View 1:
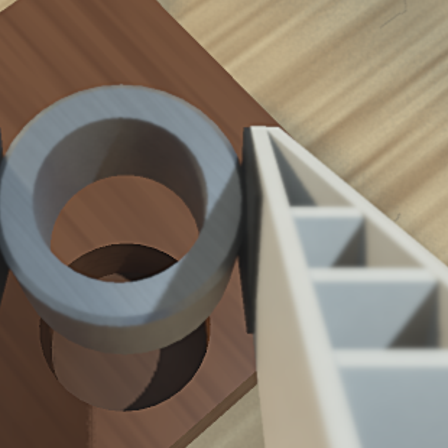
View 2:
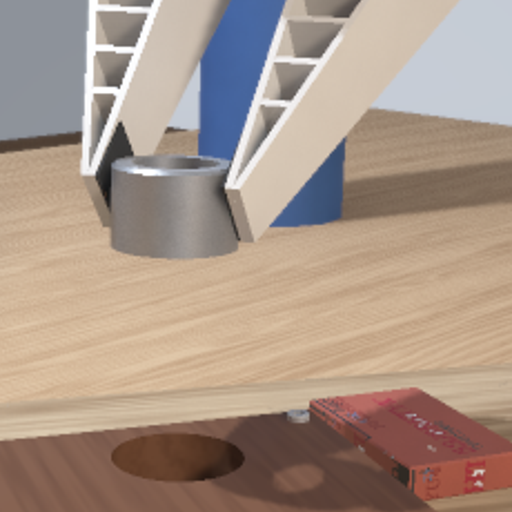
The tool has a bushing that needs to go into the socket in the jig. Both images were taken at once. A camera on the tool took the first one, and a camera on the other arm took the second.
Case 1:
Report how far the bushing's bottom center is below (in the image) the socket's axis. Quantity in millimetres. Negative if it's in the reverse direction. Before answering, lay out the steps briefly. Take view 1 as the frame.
Bottom at (125, 245), socket at (125, 324)
Gap along the axis ≈ 46.9 mm
Pushed straight in, it lands at (136, 329)
Its miss has a component of 4.8 px down in the image
Scale that way ≈ 5.72 px/mm
Offset = 4.8 / 5.72 = 0.8 mm
=> 0.8
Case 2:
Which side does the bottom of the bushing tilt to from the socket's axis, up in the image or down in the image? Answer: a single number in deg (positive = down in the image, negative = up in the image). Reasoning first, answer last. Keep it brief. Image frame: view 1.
Bottom at (125, 245)
10 mm back along its center line: (122, 220)
If it were straight, that would be at (121, 218)
The difference has a component of 2.2 px down in the image
At about 8.34 px/mm, that's 2.2 / 8.34 = 0.3 mm
Its upper end leans asin(0.3 / 10) = 2° that way, so its bottom points up in the image
=> -2
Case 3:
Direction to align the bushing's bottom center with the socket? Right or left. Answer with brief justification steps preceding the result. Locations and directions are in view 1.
Bottom at (125, 245), socket at (125, 324)
Gap along the axis ≈ 46.9 mm
Pushed straight in, it lands at (136, 329)
Its miss has a component of 11.4 px right
Scale that way ≈ 5.82 px/mm
Offset = 11.4 / 5.82 = 2.0 mm
=> left
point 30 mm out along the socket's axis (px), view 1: (116, 276)
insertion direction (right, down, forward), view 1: [0.00, 0.34, 0.94]
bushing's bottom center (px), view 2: (174, 246)
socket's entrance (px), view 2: (177, 456)
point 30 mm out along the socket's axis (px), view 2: (180, 325)
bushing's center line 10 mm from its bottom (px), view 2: (175, 199)
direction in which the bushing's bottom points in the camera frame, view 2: [-0.03, 0.97, 0.25]
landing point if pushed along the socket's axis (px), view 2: (171, 453)
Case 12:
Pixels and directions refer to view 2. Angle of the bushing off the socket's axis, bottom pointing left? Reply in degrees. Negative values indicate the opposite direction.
0
